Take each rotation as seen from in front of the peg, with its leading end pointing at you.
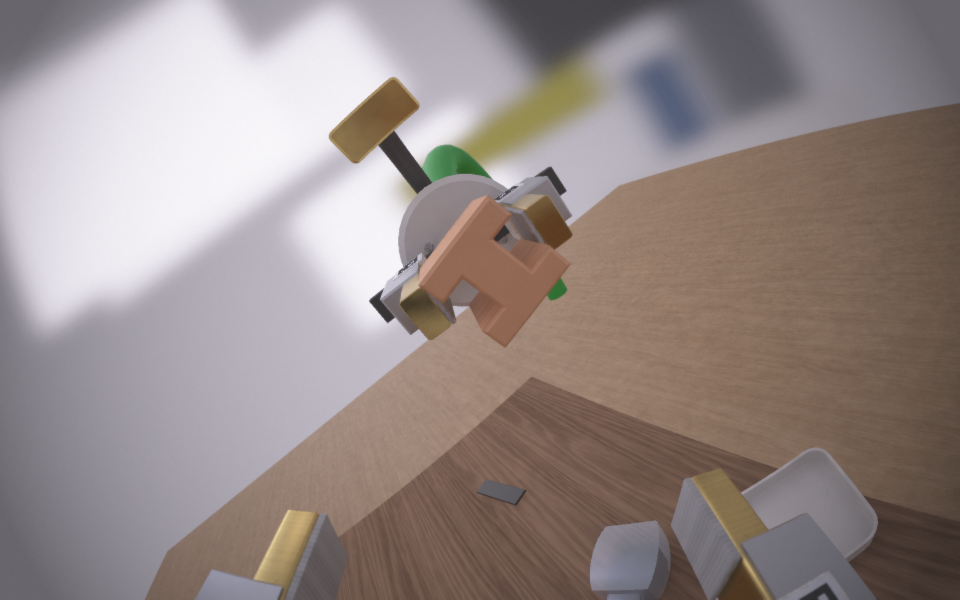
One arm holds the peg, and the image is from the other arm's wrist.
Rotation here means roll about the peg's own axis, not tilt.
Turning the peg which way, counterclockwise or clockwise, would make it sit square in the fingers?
clockwise
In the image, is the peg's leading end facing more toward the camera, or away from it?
toward
